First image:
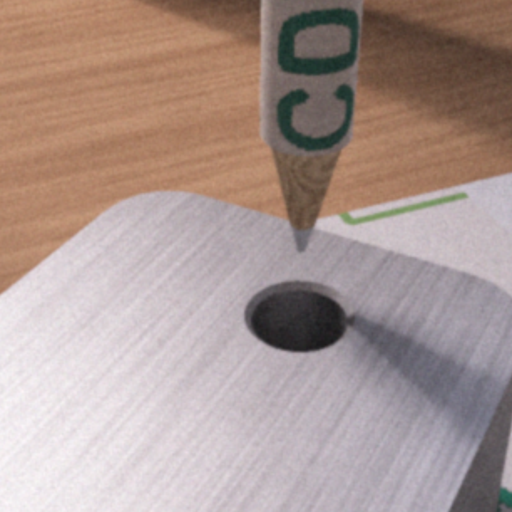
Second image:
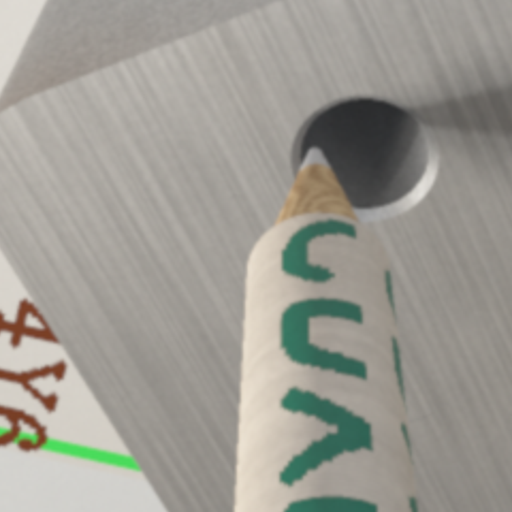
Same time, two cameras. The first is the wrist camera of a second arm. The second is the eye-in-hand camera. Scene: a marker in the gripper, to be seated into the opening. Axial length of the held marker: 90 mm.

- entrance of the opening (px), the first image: (299, 314)
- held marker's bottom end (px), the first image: (301, 250)
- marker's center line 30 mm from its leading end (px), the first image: (309, 62)
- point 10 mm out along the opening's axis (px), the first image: (299, 258)
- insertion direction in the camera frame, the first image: [0.04, 0.85, 0.53]
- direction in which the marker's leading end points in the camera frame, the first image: [0.02, 0.83, 0.55]
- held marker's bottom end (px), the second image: (315, 153)
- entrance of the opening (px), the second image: (364, 159)
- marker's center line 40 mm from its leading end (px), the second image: (324, 443)
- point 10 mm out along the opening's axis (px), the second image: (366, 213)
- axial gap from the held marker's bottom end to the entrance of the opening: 6.4 mm
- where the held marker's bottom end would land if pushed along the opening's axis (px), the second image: (316, 121)
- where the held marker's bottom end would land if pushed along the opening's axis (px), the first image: (301, 284)
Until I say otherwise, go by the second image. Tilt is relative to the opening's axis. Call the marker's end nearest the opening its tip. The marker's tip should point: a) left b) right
b
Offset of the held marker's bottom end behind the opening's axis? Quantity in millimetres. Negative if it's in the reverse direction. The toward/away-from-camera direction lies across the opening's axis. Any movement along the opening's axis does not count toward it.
-4.7
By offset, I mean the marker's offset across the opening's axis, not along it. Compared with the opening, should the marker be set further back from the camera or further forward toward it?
Further back
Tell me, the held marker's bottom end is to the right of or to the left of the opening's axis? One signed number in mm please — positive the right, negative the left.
-5.2
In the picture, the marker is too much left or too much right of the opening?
Too much left
